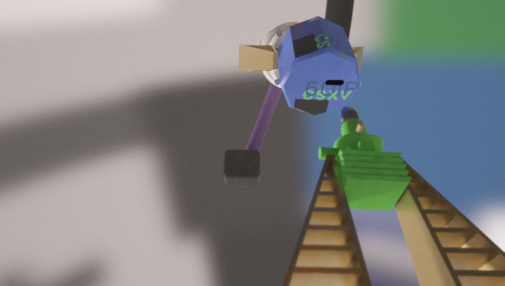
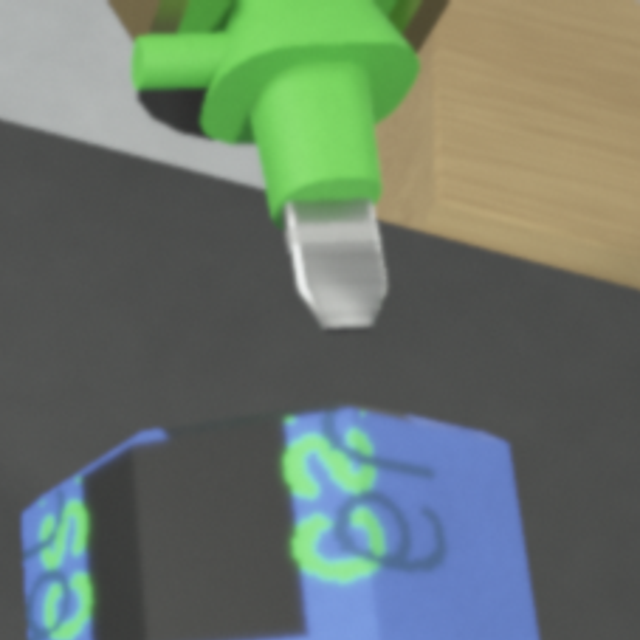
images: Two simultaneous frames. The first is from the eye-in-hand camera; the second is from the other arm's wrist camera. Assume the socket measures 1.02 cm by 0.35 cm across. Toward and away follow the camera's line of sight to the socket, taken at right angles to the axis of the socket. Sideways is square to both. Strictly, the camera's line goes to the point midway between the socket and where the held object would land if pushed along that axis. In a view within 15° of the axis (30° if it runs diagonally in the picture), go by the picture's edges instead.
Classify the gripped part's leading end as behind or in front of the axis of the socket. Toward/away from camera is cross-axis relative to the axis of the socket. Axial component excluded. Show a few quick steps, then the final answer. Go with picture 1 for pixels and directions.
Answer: Picture 1: leading end at [347, 107], socket at [334, 82]
Picture 2: leading end at [347, 328], socket at [318, 508]
Let g be the gap along the axis, d the offset away from picture 1's camera, and s the offset to the right in picture 1
s ≈ 2.3 mm
In picture 1 it looks 14.0 mm out along the axis: 0.61 g + 0.8 d - 0.01 s = 14.0
In picture 2 it looks 17.0 mm out along the axis: 0.94 g + 0.23 d - 0.26 s = 17.0
Solving: g = 17.7 mm, d = 4.0 mm
Answer: Behind

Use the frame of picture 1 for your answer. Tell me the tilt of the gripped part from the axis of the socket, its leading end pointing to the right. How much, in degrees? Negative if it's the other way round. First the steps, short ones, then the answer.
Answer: Leading end at [347, 107]
50 mm back along its center line: [369, 191]
If it were straight, that would be at [374, 191]
The difference has a component of 5.4 px to the left
At about 2.75 px/mm, that's 5.4 / 2.75 = 2.0 mm
Its rear end leans asin(2.0 / 50) = 2° that way, so its leading end points to the right
Answer: 2

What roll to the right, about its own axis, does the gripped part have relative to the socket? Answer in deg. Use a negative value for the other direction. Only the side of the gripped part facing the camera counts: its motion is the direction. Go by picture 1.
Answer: 0

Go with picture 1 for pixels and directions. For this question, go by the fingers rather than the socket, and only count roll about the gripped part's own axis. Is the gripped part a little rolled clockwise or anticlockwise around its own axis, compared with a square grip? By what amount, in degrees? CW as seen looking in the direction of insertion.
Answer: 0 degrees

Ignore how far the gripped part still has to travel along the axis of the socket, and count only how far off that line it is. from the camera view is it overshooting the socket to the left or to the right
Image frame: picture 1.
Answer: to the right

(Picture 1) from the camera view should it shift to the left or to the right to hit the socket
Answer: to the left
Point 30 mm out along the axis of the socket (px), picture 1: [346, 120]
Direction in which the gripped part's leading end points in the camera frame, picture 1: [0.05, -0.72, 0.70]
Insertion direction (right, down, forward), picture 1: [0.01, -0.72, 0.70]
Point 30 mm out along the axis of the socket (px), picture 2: [287, 234]
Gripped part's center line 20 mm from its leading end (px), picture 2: [317, 152]
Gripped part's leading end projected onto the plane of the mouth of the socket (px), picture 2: [368, 498]
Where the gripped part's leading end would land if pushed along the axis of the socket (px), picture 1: [340, 86]

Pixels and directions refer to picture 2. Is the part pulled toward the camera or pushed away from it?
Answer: pulled
